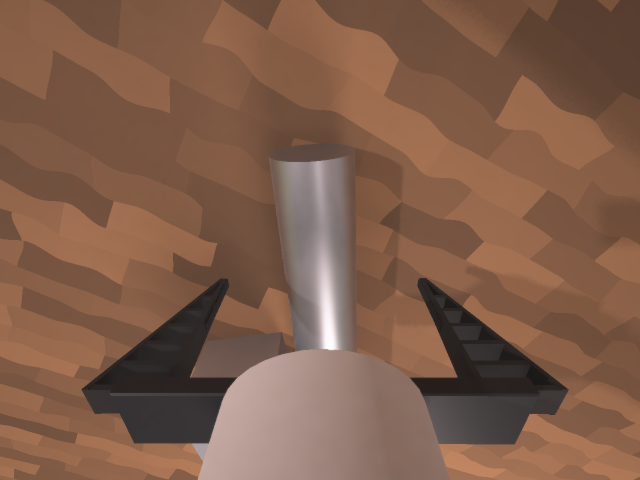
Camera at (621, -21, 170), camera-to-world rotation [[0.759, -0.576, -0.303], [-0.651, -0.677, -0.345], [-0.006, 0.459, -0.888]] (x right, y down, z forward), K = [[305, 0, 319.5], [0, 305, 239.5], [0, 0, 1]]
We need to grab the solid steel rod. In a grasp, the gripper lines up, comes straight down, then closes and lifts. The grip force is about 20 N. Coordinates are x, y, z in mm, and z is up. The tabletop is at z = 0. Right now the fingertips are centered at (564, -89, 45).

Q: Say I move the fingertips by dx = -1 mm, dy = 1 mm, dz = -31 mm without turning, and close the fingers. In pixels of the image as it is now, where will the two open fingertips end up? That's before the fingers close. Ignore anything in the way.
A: (240, 251) and (401, 250)

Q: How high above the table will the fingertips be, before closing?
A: 14 mm

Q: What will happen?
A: It swings in the fingers, since they grip too far from its center of mass.

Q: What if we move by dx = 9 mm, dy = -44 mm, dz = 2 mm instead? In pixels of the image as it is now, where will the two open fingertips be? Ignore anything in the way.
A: (301, 328) and (478, 327)
